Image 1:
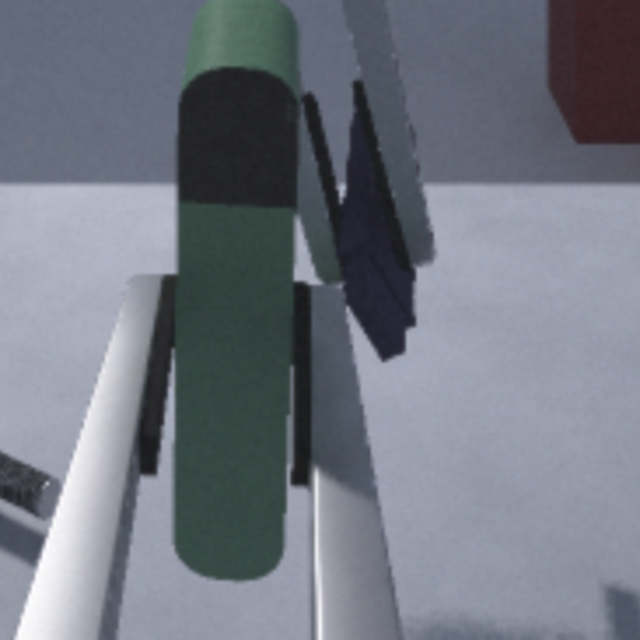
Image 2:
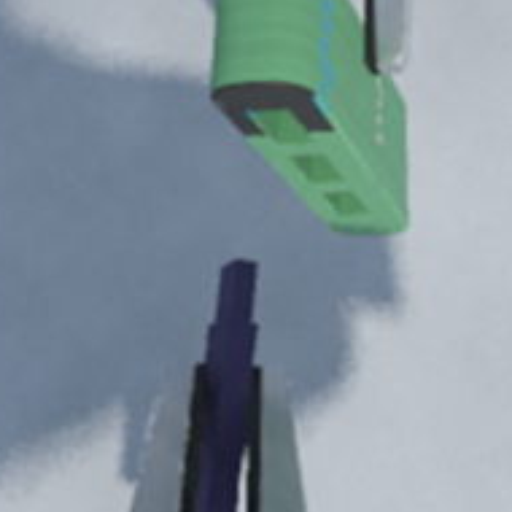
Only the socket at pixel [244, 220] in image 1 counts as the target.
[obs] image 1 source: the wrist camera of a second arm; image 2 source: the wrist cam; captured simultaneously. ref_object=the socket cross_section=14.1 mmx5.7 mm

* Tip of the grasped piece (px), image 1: x=373, y=326
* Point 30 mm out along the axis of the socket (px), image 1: x=250, y=122
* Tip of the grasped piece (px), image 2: x=239, y=263
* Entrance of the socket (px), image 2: x=317, y=170
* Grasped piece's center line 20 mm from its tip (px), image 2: x=225, y=383
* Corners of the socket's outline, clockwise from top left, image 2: x=287, y=156, x=322, y=154, x=345, y=182, x=311, y=184
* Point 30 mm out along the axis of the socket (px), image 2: x=313, y=368
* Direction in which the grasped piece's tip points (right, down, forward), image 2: [0.13, -0.91, 0.40]
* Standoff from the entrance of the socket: 9 mm
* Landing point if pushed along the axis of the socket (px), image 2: x=241, y=214
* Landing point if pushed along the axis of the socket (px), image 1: x=377, y=364
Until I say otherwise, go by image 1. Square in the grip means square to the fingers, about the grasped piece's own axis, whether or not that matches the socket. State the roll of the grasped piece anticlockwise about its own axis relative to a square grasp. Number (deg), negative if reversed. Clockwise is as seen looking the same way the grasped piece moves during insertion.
-14
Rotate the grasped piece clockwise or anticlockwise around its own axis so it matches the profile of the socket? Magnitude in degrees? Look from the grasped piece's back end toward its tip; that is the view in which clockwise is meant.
33° anticlockwise
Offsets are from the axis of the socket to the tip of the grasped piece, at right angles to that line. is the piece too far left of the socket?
no
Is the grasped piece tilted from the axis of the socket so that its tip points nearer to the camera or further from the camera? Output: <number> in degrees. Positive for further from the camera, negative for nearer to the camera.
-3
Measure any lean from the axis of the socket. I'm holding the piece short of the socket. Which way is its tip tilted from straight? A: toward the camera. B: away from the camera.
A
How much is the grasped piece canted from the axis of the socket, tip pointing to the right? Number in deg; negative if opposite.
-5
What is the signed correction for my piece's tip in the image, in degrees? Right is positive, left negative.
5°
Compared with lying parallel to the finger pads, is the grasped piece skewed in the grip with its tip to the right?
No
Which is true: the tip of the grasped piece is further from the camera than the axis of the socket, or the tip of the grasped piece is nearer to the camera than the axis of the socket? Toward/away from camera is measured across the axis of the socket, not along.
Further
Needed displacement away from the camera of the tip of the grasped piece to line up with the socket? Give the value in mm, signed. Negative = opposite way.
-23
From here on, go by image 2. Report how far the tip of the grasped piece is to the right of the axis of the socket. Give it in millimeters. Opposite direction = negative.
-12
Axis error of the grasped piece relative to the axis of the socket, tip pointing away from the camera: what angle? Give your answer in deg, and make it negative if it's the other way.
-5
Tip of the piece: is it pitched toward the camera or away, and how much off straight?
Toward, 5°
